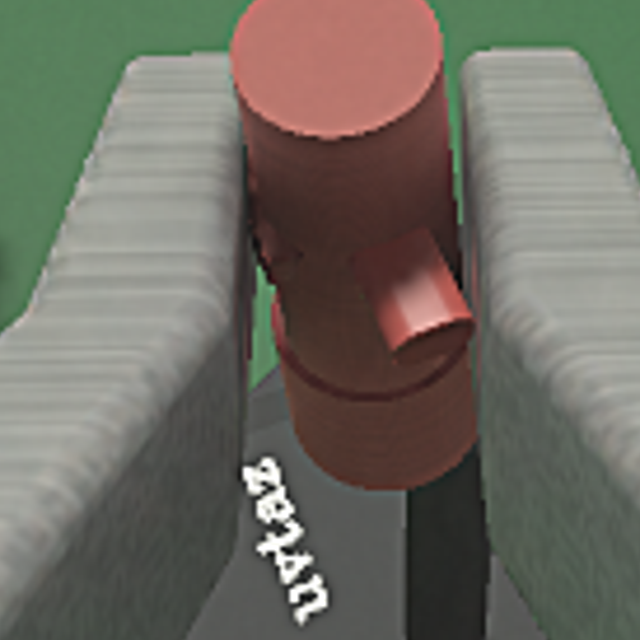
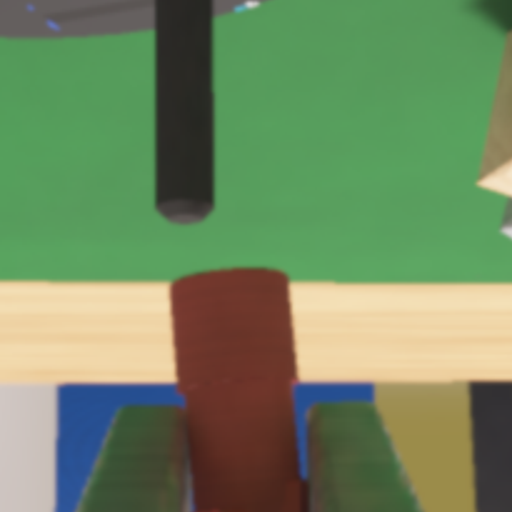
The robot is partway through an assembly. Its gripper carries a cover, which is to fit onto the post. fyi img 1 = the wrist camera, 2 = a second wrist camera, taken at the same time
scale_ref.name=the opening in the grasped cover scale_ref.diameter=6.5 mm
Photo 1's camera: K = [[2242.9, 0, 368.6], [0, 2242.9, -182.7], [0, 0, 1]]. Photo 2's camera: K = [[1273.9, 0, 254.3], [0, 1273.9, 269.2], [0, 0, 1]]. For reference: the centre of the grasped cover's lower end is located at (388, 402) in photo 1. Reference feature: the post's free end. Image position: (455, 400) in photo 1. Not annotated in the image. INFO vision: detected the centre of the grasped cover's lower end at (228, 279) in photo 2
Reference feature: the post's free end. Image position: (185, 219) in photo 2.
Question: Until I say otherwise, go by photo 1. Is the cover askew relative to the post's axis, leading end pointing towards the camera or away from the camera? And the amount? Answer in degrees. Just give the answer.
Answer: 1 deg towards
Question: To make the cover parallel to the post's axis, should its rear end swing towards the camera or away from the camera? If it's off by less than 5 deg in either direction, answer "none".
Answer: none
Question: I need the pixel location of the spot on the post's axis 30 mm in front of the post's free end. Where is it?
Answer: (468, 120)
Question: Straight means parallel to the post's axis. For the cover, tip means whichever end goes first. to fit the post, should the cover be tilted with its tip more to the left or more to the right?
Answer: left
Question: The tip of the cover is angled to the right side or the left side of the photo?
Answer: It is angled to the right side.
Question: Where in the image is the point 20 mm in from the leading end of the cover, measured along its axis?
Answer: (359, 210)
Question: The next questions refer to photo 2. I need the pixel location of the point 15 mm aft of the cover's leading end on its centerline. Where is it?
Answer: (242, 437)
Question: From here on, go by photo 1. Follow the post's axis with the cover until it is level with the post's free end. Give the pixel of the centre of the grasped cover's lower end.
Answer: (388, 459)
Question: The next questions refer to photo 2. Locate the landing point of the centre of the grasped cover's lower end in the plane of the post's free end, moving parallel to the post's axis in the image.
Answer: (227, 208)
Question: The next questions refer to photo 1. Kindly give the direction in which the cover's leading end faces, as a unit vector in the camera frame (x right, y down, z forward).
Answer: [0.08, 0.69, 0.72]
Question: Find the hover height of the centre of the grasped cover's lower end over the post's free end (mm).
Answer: 7
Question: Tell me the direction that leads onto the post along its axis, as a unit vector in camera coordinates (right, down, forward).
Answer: [0.00, 0.68, 0.73]
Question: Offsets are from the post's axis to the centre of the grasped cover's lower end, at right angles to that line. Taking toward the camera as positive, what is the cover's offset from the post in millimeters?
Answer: 4 mm
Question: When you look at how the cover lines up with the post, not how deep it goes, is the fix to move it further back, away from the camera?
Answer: Yes
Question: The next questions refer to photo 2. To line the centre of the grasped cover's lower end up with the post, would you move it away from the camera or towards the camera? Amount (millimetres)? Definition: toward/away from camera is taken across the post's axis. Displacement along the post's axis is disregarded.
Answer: 4 mm away
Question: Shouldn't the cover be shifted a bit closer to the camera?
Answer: No
